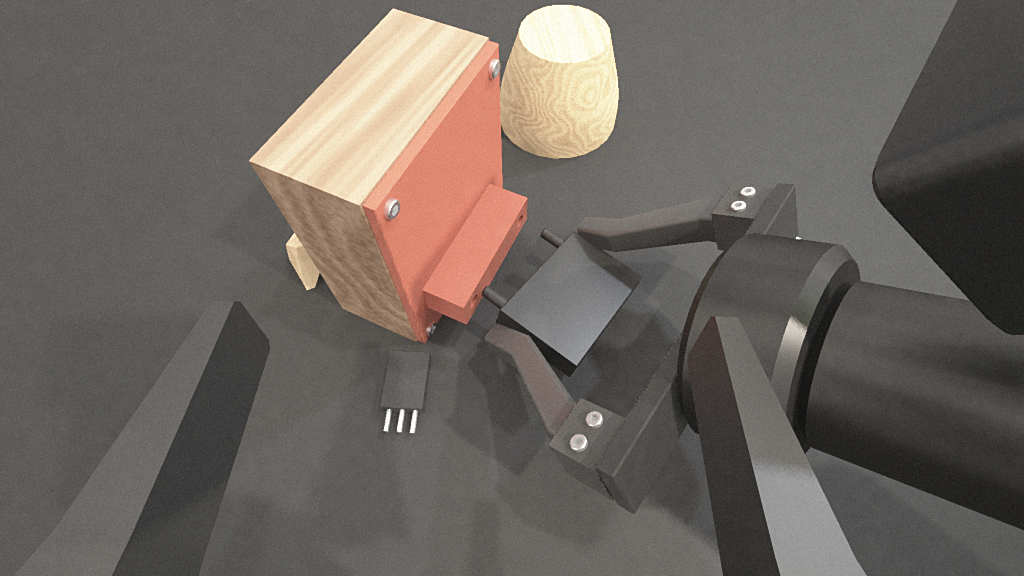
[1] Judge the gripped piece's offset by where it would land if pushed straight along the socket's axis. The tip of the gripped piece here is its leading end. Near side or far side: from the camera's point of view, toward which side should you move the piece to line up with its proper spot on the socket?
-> Near side
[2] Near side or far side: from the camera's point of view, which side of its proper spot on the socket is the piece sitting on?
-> Far side
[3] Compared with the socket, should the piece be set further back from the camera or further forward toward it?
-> Further forward
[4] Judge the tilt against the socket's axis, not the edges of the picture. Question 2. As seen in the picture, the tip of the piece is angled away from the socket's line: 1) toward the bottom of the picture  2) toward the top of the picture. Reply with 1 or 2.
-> 2
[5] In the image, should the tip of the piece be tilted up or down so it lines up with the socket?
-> down
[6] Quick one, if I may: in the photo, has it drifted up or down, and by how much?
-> Up, 2.7 mm
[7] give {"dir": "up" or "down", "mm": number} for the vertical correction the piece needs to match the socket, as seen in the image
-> {"dir": "down", "mm": 2.7}
